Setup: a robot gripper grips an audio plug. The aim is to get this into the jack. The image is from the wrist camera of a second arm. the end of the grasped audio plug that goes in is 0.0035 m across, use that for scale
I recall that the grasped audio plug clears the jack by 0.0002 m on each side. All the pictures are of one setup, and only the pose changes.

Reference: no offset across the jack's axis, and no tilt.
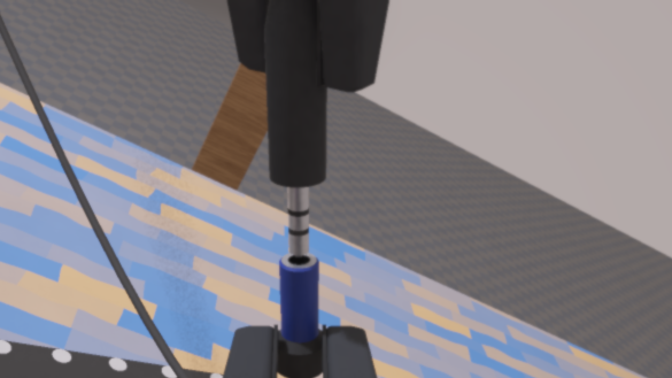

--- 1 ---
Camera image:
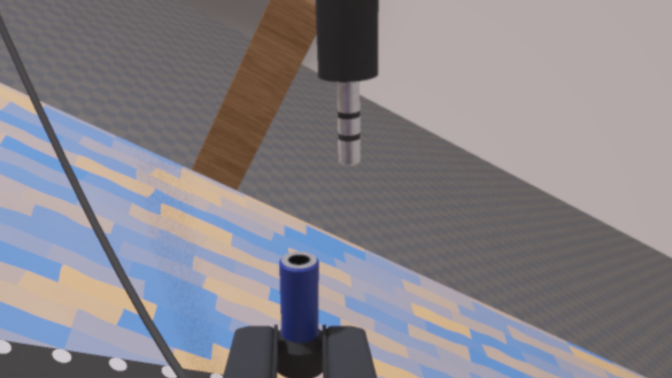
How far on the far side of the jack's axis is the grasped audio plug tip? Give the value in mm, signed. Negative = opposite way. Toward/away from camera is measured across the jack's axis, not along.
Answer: 2
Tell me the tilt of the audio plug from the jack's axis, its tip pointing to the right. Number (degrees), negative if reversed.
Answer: 2

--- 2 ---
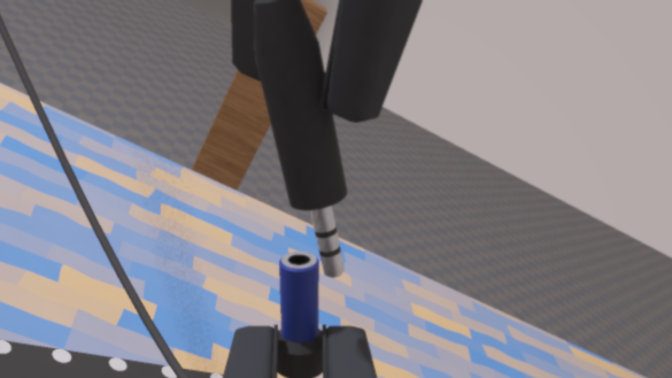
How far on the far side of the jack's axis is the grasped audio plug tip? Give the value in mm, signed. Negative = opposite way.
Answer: -6
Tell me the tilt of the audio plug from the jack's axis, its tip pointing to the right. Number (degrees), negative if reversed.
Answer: 11
